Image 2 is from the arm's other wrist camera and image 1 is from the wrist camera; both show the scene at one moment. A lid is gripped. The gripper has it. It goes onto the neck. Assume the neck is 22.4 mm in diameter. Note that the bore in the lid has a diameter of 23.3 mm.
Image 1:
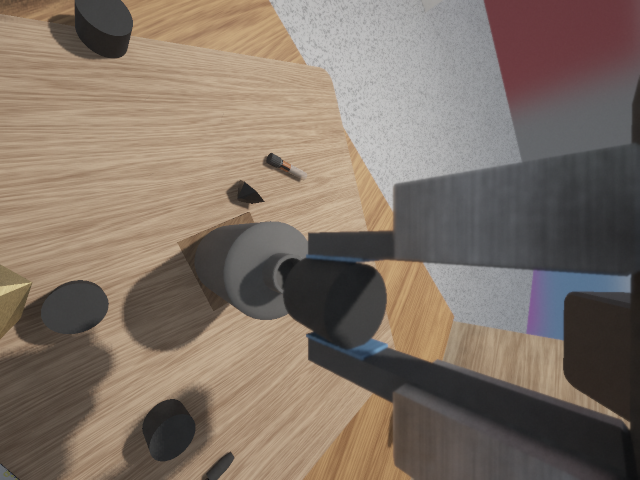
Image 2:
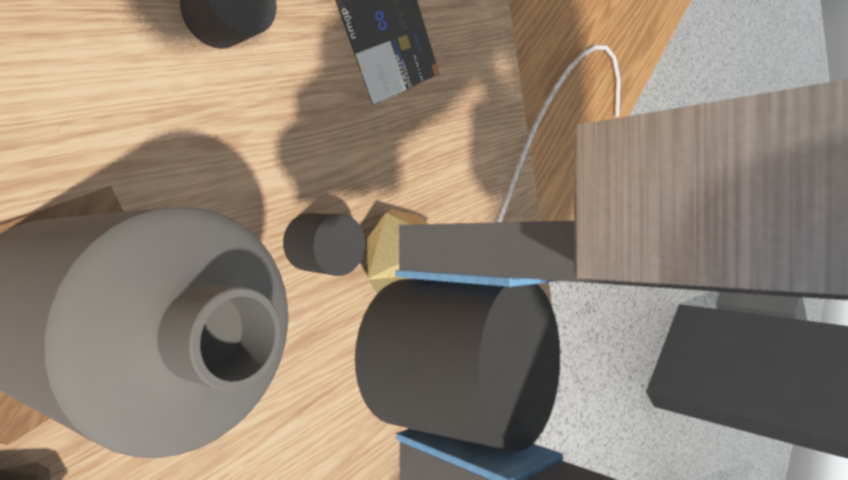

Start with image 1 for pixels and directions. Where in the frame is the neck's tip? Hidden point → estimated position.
(291, 275)
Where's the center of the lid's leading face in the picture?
(313, 289)
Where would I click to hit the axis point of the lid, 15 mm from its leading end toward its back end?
(337, 298)
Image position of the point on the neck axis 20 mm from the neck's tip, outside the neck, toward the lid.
(312, 280)
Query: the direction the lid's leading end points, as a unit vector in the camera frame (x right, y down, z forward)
[-0.58, -0.06, 0.81]
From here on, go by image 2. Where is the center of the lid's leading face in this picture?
(405, 350)
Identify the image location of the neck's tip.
(239, 338)
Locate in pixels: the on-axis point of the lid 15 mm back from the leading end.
(470, 357)
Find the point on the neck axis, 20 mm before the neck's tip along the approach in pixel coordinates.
(298, 349)
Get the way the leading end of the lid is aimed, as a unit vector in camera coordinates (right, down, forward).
[-0.78, 0.05, 0.62]
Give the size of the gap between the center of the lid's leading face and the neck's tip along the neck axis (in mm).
37.7
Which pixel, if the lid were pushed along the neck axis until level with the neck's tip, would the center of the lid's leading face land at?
(282, 331)
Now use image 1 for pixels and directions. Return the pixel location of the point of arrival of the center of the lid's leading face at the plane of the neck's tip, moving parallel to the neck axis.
(272, 276)
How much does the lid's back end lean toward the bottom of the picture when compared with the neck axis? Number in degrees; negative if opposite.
2
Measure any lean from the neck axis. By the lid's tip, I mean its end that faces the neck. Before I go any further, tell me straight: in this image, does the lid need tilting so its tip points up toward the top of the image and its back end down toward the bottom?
No
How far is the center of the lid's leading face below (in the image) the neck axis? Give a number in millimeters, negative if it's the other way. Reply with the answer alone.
3.6
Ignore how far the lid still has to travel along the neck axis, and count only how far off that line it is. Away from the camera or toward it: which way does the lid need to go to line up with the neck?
away
